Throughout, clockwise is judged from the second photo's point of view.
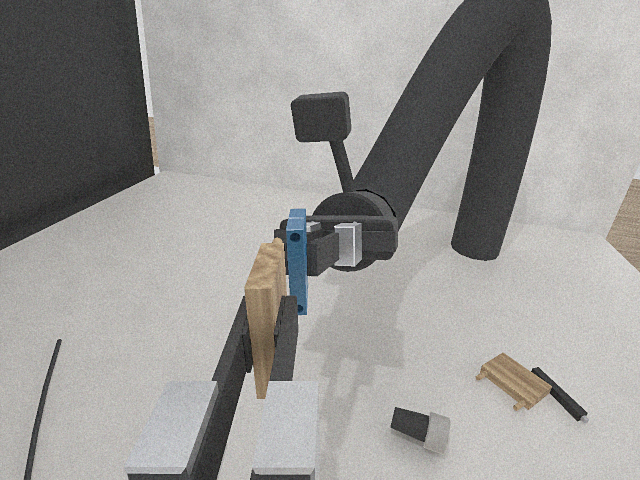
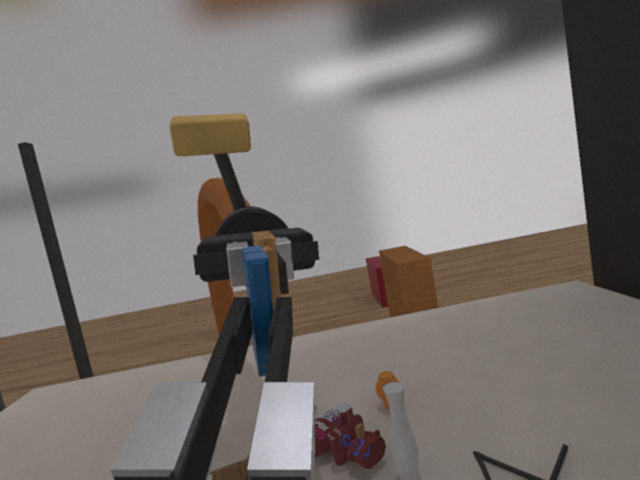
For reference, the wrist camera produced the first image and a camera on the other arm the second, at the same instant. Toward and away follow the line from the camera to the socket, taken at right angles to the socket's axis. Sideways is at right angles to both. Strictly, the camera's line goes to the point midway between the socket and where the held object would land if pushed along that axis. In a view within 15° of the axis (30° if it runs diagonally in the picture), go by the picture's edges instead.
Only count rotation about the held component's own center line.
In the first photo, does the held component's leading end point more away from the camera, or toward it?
Away
